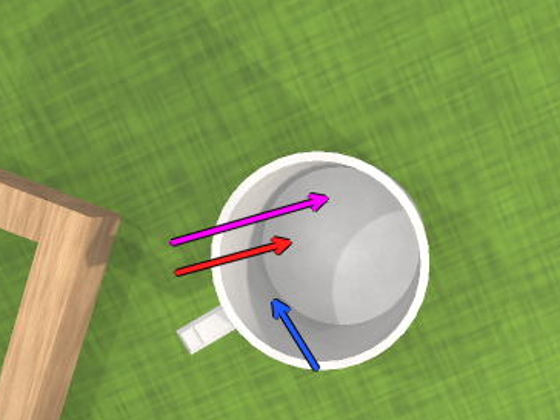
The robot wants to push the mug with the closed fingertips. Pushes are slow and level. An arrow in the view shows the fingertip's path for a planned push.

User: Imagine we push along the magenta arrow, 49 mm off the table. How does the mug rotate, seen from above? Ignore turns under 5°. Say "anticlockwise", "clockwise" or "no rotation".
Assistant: clockwise
